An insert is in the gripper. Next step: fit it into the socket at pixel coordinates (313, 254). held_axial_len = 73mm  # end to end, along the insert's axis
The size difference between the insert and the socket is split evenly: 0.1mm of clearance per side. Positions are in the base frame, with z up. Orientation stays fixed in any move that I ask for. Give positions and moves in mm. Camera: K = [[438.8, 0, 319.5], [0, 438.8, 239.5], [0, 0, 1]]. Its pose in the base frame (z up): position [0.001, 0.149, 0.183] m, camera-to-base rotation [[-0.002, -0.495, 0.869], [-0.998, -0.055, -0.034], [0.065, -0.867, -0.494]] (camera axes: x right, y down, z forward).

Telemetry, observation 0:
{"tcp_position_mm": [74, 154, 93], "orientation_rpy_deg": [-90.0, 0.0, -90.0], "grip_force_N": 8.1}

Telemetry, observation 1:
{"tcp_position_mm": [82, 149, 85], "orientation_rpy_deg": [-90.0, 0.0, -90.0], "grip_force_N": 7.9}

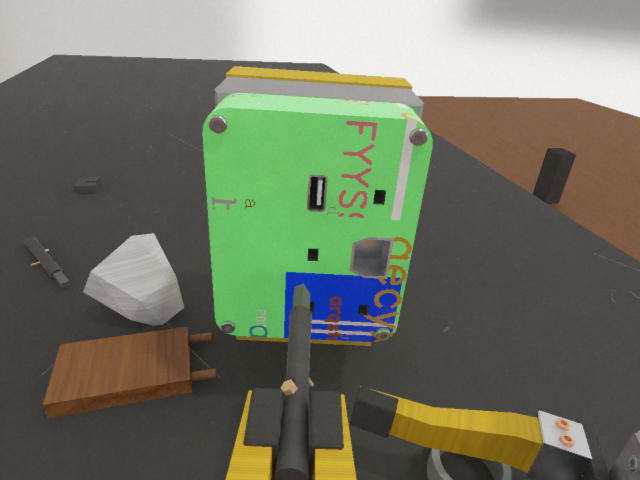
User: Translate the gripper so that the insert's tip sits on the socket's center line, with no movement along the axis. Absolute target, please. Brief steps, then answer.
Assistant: Now at [82, 149, 85]
Move by [0, -3, 8]
x: 82 + 0 = 82
y: 149 - 3 = 146
z: 85 + 8 = 93
Final answer: [82, 146, 93]
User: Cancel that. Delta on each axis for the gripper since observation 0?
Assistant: [8, -5, -8]
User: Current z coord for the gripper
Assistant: 85
